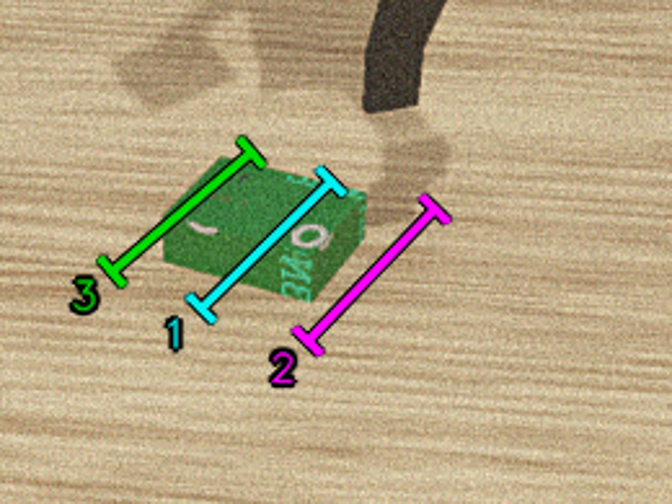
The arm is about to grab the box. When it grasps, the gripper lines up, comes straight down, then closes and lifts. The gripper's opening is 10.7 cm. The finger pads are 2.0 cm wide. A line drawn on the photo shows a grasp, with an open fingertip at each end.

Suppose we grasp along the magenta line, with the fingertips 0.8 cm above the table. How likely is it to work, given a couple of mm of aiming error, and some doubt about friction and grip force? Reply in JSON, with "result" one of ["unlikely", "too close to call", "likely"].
{"result": "unlikely"}
